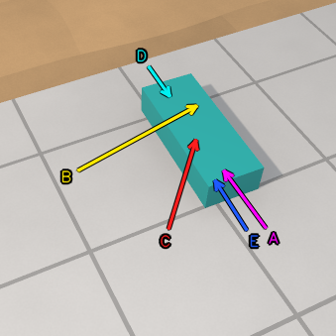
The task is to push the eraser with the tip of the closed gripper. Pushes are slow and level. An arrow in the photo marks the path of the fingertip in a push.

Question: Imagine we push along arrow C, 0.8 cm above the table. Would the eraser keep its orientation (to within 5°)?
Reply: No.
